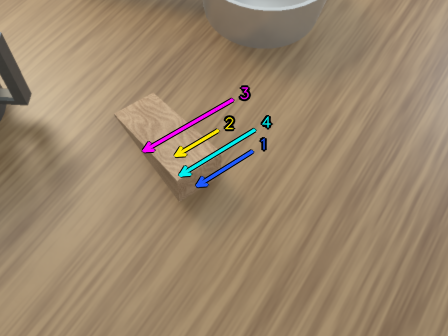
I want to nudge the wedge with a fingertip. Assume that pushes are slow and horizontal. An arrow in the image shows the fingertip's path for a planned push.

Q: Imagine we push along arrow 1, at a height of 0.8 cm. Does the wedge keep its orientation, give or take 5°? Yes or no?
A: No

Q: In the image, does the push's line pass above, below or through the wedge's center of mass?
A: Below it

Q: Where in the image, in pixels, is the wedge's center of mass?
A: [174, 149]

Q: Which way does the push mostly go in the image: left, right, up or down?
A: left

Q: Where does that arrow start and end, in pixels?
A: From [251, 151] to [197, 185]
